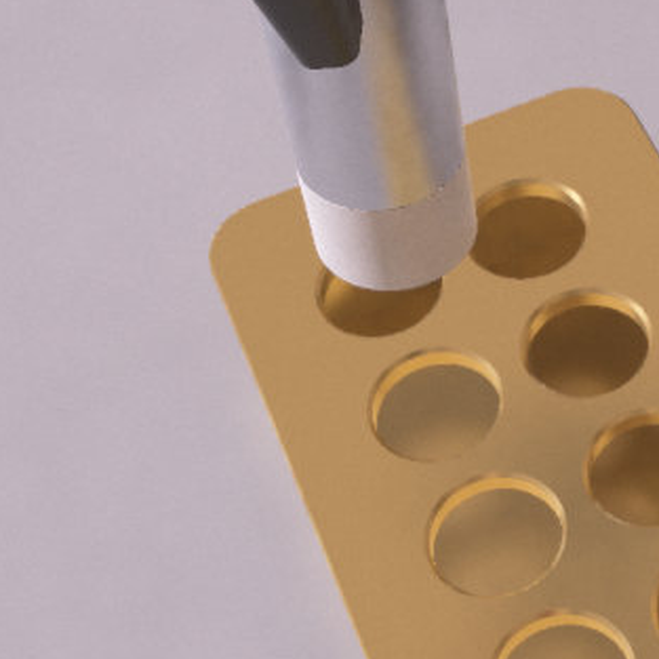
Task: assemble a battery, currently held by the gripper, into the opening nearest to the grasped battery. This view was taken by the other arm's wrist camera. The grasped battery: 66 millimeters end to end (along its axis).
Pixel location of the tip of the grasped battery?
[396, 231]

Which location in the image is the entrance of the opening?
[495, 533]

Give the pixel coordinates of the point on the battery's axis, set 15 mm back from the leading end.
[378, 138]

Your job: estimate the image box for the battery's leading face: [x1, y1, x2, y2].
[315, 173, 477, 292]

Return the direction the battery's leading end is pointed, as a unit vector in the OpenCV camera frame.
[-0.04, 0.60, 0.80]

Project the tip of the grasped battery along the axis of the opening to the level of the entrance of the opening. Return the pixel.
[477, 493]

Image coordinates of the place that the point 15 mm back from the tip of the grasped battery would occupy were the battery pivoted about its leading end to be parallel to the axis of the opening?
[370, 146]

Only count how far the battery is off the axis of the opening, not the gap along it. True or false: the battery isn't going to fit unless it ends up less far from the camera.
True

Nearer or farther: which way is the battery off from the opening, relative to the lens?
Farther

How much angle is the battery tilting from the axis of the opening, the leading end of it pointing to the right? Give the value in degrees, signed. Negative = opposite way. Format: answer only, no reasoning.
-4

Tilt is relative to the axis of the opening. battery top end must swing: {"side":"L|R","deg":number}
{"side":"L","deg":4}

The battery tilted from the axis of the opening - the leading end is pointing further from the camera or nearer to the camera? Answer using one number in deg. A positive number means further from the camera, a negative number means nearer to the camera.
-3

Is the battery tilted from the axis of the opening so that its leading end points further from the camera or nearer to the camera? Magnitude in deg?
3° nearer

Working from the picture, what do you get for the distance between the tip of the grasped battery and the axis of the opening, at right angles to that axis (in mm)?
7
